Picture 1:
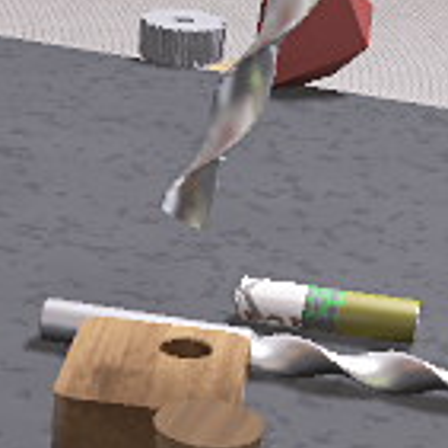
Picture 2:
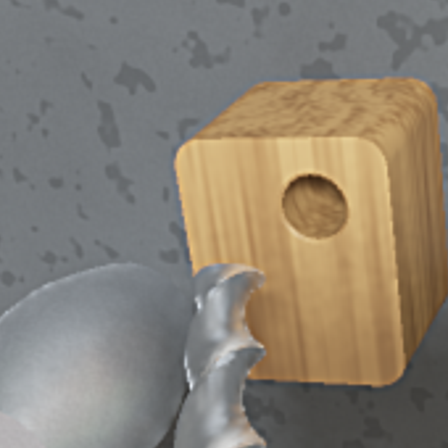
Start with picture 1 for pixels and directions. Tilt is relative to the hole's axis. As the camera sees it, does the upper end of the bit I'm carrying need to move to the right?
No

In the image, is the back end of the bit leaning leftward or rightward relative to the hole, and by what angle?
Rightward, 21.1°

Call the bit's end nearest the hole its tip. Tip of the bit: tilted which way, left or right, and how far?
21.1° to the left

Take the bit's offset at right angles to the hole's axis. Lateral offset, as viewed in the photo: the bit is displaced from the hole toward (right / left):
Left
